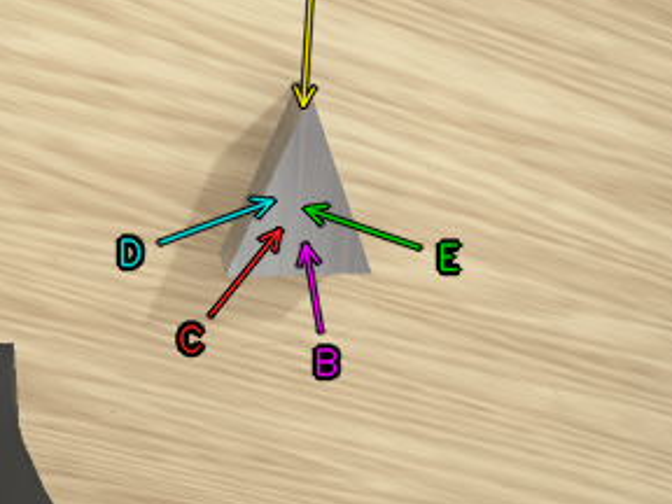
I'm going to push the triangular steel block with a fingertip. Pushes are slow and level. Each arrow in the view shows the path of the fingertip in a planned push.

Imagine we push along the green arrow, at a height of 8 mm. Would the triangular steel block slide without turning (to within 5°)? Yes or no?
No
